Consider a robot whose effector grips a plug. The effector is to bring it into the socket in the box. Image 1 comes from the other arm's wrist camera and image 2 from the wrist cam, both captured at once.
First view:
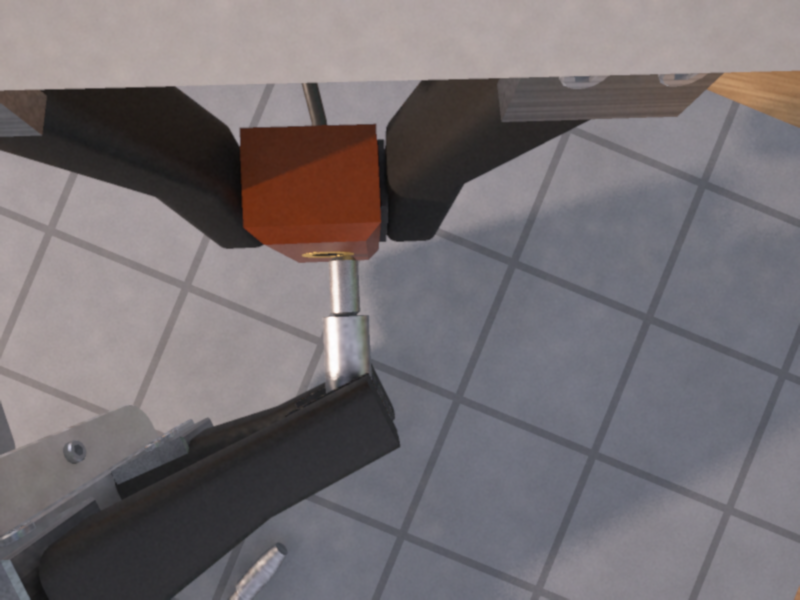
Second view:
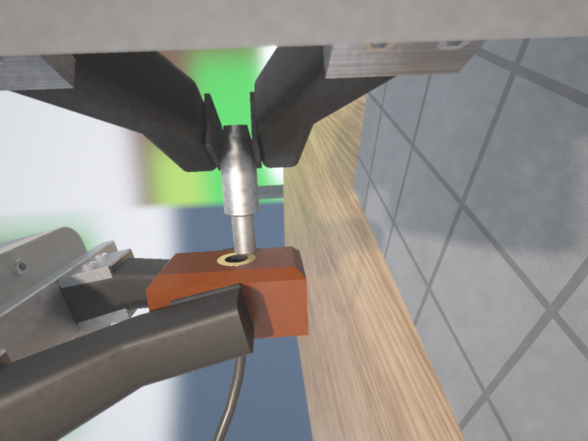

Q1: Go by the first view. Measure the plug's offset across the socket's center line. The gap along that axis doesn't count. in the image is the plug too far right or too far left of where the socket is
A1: too far right
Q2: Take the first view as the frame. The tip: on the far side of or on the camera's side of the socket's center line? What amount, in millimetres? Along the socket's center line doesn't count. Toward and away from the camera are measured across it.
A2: Far side, 2 mm
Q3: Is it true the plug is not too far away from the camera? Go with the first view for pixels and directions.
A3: No
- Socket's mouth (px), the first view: (328, 254)
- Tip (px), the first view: (343, 257)
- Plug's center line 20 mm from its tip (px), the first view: (348, 364)
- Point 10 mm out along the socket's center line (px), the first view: (330, 309)
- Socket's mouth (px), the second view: (236, 258)
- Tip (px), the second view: (245, 253)
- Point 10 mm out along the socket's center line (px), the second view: (233, 219)
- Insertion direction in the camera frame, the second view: [0.04, 0.97, 0.23]
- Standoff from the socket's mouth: 0 mm
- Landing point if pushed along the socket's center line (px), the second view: (245, 254)
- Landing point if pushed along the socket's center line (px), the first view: (343, 255)
